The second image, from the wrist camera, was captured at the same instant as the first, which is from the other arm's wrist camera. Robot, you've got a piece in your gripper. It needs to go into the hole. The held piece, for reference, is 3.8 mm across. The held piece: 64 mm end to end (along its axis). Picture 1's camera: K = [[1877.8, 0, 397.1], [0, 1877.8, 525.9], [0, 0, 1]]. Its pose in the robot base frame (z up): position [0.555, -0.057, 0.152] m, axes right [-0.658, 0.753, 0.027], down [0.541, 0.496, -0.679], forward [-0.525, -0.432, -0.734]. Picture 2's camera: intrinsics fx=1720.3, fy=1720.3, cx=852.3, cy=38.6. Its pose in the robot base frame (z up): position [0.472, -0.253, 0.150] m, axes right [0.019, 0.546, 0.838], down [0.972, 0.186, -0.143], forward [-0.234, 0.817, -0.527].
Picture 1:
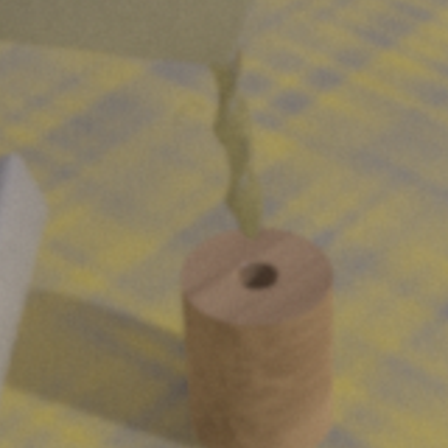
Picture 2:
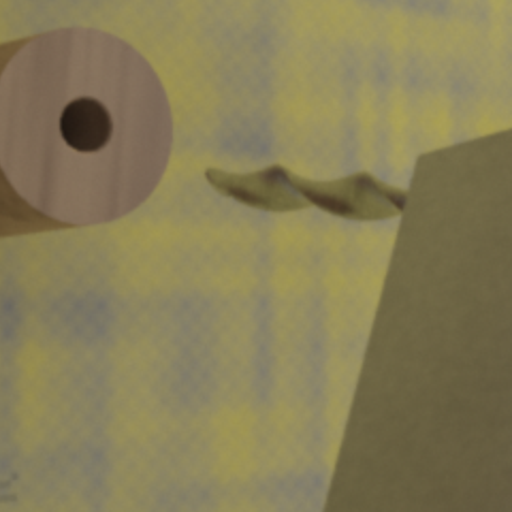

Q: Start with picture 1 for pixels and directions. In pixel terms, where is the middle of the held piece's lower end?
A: (248, 226)

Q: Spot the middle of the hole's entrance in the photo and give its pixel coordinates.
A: (256, 275)

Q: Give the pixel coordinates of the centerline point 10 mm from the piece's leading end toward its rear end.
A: (236, 154)

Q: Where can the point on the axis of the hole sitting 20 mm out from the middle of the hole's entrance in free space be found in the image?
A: (251, 119)

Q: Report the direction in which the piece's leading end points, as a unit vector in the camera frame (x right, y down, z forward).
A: [0.04, 0.56, 0.83]

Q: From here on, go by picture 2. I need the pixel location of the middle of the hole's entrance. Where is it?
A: (86, 125)

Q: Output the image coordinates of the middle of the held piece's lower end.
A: (221, 182)

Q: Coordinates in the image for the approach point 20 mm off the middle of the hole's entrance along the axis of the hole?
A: (243, 94)

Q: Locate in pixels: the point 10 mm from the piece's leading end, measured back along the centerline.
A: (307, 190)

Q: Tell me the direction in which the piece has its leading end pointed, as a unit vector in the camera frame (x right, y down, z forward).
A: [-0.85, -0.02, 0.52]

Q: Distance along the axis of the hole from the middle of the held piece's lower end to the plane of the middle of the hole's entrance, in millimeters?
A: 12.1 mm

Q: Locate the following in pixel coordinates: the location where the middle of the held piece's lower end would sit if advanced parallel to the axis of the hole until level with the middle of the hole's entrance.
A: (129, 196)

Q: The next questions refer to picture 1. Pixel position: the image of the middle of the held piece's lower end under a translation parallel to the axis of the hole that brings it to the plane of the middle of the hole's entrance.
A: (251, 318)

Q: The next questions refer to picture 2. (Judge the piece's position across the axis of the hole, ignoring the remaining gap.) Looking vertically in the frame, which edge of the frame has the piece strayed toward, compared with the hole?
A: The bottom edge

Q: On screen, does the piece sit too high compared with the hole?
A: No

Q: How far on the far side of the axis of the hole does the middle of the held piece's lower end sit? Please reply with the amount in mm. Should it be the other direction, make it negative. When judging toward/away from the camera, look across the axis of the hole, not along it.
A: 2.8

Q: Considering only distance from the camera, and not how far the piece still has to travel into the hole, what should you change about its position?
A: Move it closer to the camera

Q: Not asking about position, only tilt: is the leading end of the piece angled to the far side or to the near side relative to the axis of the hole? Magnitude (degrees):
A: 0°

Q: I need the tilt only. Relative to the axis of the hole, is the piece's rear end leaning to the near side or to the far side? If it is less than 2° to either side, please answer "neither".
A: neither

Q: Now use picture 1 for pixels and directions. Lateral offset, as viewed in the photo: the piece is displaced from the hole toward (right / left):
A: Left

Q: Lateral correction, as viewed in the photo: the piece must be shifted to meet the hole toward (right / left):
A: Right
